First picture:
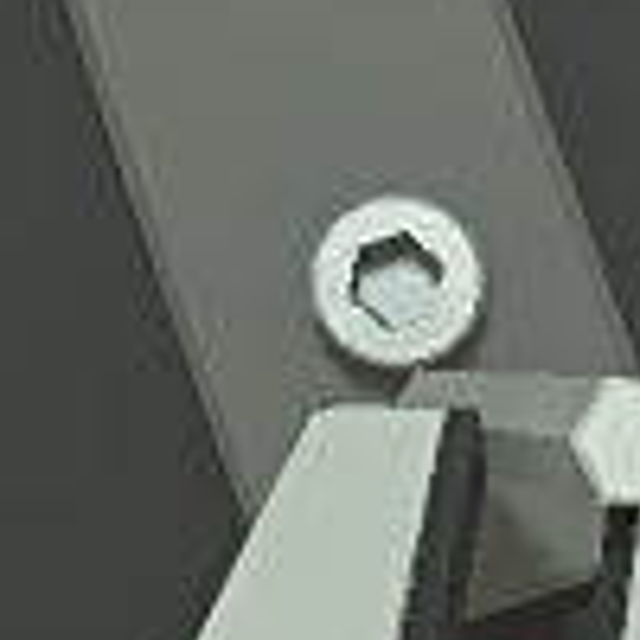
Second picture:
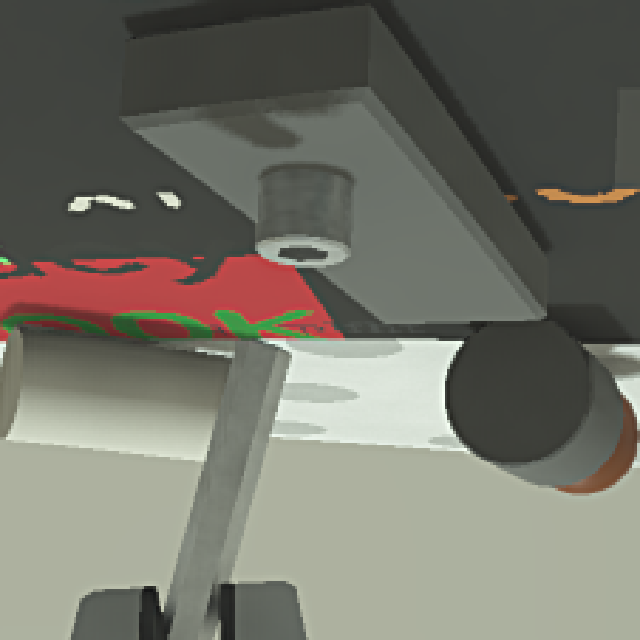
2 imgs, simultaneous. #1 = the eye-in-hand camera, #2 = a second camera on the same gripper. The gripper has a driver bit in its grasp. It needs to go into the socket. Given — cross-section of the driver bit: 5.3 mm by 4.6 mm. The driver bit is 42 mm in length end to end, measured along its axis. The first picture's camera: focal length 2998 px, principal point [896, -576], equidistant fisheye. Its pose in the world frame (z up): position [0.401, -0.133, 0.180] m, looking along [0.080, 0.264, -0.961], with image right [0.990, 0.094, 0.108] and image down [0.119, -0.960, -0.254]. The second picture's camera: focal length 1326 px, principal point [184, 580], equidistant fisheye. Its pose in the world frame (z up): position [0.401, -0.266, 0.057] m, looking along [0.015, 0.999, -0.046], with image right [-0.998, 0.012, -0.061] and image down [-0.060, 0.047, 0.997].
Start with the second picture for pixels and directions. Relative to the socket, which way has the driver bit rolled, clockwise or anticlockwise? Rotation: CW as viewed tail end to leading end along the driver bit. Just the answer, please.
clockwise

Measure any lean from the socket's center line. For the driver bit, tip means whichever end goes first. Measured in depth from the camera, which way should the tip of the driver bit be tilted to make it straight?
Away from the camera

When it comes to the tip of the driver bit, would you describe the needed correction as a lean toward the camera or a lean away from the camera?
Away

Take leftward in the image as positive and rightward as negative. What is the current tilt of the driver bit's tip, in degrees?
-12°

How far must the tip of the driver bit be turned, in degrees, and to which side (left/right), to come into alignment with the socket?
12 degrees, left

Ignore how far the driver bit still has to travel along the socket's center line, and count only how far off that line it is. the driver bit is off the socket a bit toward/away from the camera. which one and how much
toward, 6.3 mm

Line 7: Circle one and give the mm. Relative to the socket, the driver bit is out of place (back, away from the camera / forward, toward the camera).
Forward, toward the camera, 6.3 mm
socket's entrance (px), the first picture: [396, 280]
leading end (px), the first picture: [440, 415]
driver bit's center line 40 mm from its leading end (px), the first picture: [626, 439]
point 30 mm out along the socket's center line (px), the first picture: [357, 300]
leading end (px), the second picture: [265, 345]
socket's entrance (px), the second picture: [303, 254]
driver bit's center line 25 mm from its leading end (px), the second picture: [194, 602]
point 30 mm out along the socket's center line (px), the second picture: [288, 551]
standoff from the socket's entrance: 11.1 mm
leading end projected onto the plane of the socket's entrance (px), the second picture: [271, 233]
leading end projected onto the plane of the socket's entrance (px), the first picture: [449, 400]
